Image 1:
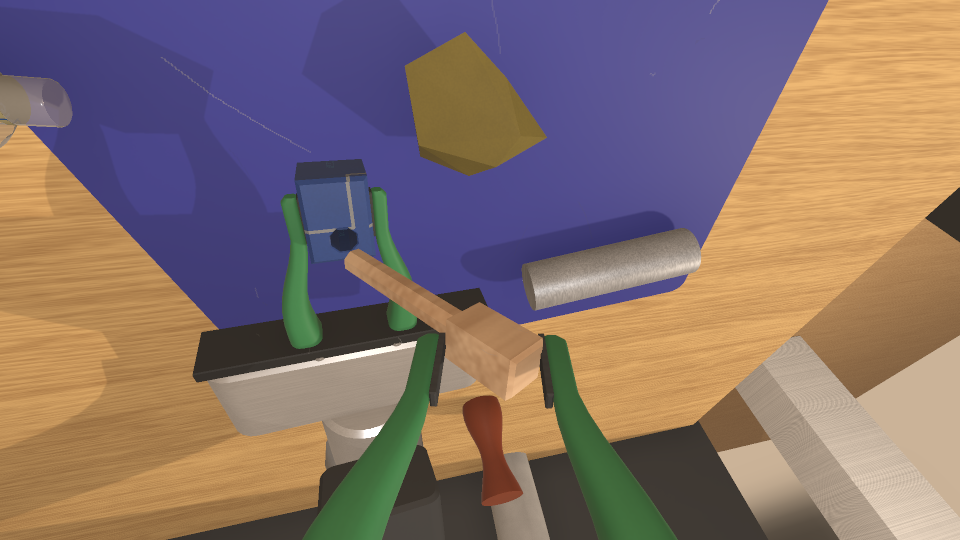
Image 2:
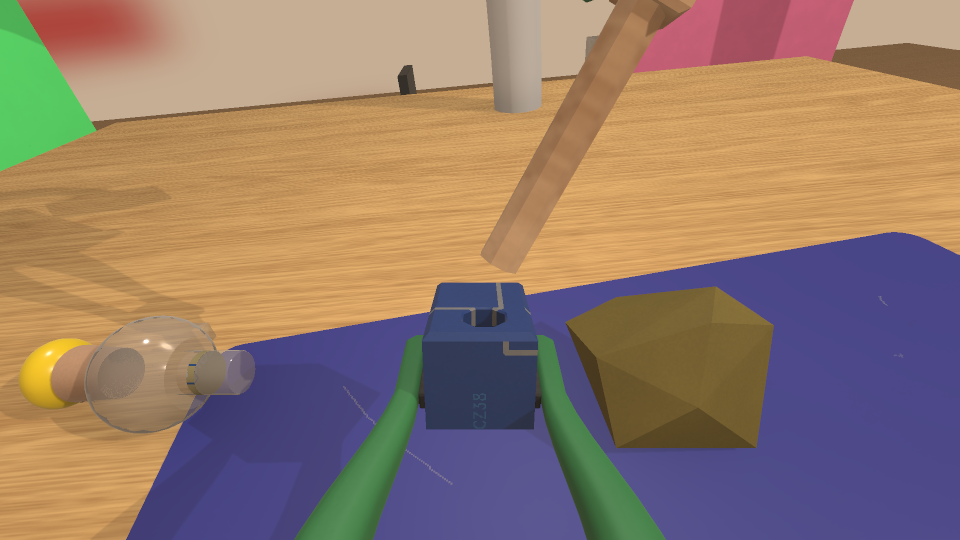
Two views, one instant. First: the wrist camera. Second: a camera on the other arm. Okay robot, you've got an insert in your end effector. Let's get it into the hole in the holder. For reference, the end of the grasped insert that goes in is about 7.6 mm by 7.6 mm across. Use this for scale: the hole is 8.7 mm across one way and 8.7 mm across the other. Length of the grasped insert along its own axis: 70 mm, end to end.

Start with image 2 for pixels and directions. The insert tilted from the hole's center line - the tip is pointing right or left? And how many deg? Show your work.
Tip at (498, 262)
30 mm back along its center line: (580, 115)
If it were straight, that would be at (500, 94)
The difference has a component of 81.4 px right
At about 5.85 px/mm, that's 81.4 / 5.85 = 13.9 mm
Its rear end leans asin(13.9 / 30) = 28° that way, so its tip points left
Final answer: left, 28°
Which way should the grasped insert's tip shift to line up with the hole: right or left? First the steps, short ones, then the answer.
Tip at (498, 262), hole at (484, 316)
Gap along the axis ≈ 12.3 mm
Pushed straight in, it lands at (497, 320)
Its miss has a component of 13.2 px right
Scale that way ≈ 4.88 px/mm
Offset = 13.2 / 4.88 = 2.7 mm
Final answer: left
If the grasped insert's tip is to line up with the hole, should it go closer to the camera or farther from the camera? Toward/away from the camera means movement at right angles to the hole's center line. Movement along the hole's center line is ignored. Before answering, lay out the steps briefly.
Image 2: tip at (498, 262), hole at (484, 316)
Image 1: tip at (355, 260), hole at (343, 240)
Let g be the gap along the axis, d the offset away from image 2's camera, and s the offset to the right in image 2
s ≈ 2.7 mm
In image 2 it looks 10.4 mm out along the axis: 0.91 g + 0.42 d - 0.01 s = 10.4
In image 1 it looks 6.9 mm out along the axis: 0.43 g - 0.9 d = 6.9
Solving: g = 12.3 mm, d = -1.8 mm
Final answer: farther
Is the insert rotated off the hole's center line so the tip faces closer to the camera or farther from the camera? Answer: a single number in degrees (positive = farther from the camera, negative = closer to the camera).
-1
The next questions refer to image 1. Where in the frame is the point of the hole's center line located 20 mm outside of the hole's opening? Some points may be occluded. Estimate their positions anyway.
(347, 268)
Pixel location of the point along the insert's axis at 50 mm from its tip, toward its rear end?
(463, 330)
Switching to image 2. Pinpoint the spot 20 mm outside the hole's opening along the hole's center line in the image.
(484, 221)
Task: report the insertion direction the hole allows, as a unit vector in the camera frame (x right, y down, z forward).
[0.00, 0.95, 0.32]
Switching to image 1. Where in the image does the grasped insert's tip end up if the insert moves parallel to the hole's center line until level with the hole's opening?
(352, 244)
